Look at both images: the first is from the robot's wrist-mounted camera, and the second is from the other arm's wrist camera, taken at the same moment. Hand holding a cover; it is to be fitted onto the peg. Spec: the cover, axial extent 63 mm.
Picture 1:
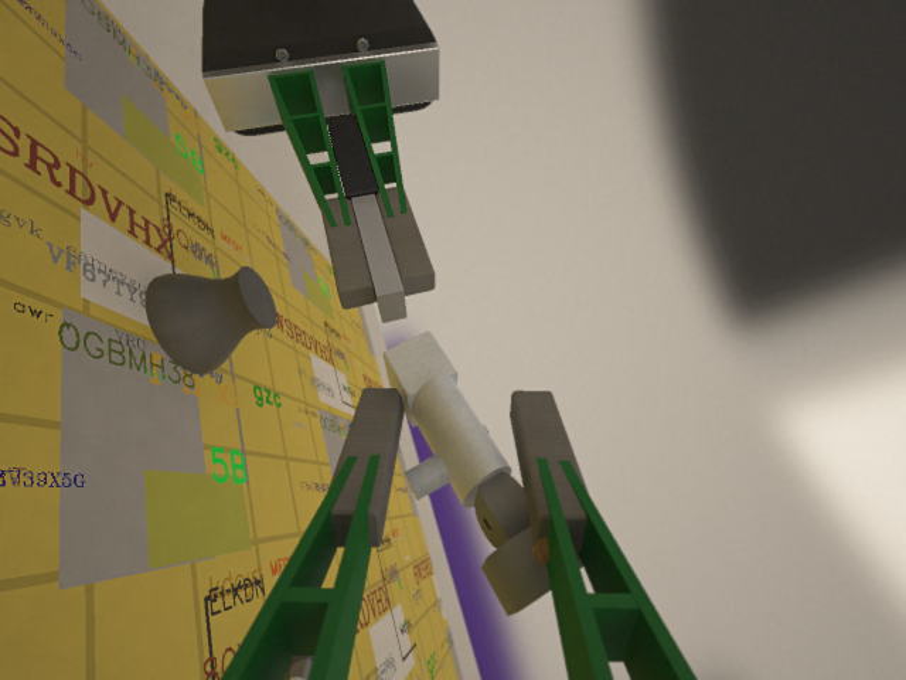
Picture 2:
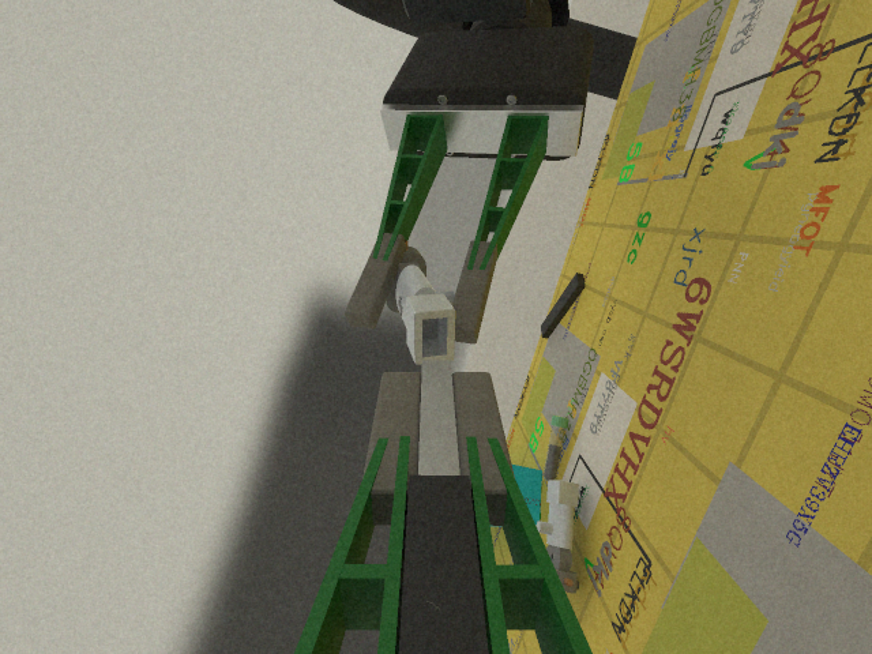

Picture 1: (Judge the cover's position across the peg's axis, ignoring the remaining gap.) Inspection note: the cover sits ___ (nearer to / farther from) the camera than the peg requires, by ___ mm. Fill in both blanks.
Nearer to, 3.2 mm
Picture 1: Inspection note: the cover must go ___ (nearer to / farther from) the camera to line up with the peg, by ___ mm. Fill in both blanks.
Farther from, 3.2 mm
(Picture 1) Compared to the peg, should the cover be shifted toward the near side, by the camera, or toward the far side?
Toward the far side, 3.2 mm.
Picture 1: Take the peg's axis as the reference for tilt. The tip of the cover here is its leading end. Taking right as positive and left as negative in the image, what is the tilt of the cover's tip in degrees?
-13°
